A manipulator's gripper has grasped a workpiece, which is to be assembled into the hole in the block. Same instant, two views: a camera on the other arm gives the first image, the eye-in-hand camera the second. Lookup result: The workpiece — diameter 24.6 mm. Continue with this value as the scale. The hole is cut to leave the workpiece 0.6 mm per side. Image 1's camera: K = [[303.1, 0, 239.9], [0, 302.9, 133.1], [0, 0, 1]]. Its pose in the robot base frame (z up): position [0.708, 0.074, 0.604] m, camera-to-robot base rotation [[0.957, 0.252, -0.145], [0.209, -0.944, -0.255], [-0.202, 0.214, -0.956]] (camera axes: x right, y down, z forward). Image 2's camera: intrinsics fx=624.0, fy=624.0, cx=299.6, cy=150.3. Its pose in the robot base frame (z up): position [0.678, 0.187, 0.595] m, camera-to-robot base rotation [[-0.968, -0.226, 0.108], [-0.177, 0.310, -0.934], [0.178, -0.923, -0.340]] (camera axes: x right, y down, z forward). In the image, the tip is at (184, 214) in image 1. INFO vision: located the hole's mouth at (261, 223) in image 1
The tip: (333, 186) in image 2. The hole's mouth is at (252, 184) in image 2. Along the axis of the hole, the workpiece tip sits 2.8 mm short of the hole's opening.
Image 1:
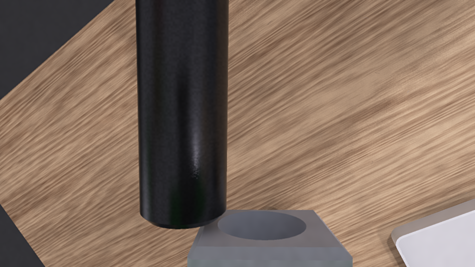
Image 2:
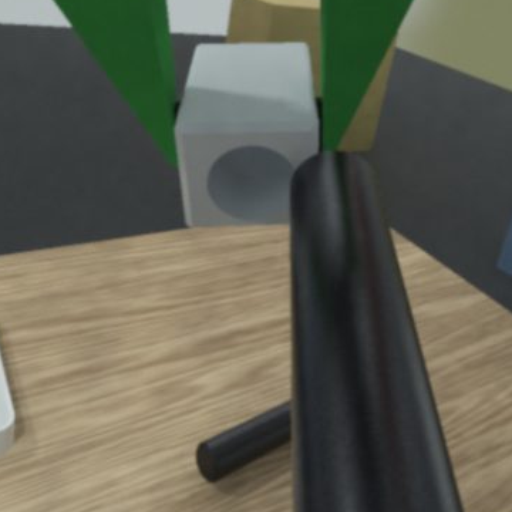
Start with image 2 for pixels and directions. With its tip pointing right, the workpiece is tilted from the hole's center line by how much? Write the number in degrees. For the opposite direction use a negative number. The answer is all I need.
1
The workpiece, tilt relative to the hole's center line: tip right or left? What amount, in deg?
1° right
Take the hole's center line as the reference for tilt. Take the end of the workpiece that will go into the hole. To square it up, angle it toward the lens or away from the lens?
Toward the lens
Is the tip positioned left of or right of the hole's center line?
Right
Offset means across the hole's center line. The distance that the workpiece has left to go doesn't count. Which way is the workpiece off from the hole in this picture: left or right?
right
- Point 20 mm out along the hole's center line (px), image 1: (261, 155)
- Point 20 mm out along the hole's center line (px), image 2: (250, 229)
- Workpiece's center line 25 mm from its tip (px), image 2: (340, 238)
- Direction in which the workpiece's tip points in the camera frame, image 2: [-0.02, -0.45, 0.89]
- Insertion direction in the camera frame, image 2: [-0.04, -0.52, 0.85]
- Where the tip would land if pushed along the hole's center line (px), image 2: (332, 180)
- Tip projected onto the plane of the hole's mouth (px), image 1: (184, 224)
